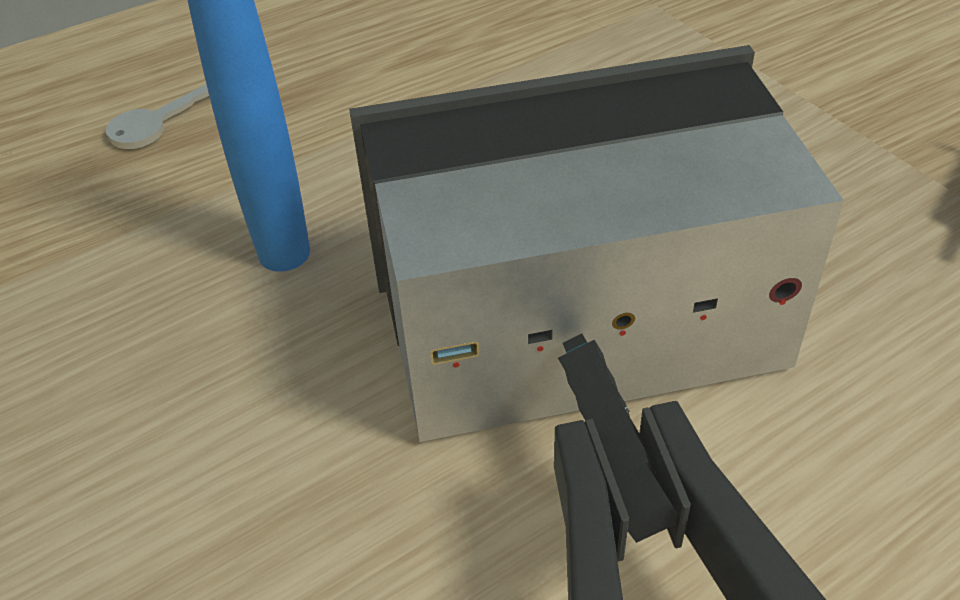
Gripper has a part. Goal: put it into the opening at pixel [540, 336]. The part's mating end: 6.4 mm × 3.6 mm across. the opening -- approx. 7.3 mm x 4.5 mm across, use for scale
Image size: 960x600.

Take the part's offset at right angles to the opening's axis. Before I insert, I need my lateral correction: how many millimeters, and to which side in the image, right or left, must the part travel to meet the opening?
8.8 mm, left
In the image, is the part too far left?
No
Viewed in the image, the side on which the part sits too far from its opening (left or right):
Right
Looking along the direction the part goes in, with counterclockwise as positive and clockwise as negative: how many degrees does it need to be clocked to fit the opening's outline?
-22°
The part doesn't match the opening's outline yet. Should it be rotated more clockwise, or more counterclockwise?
It should be rotated more clockwise.
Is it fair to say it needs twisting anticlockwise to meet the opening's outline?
No
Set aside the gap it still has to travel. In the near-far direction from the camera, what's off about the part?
It's too far from the camera.
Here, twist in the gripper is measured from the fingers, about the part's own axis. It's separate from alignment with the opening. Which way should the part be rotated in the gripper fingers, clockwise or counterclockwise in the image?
Clockwise
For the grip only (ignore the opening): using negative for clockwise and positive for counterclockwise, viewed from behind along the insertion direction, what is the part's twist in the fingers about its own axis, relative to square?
22°
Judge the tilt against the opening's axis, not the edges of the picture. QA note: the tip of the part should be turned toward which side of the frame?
Right
